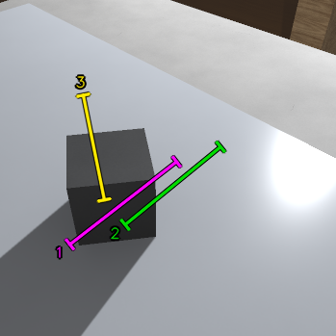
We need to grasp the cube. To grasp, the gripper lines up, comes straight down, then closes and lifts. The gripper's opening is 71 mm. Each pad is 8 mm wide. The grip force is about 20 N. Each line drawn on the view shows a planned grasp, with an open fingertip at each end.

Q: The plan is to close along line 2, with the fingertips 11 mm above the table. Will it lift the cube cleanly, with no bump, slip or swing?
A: No
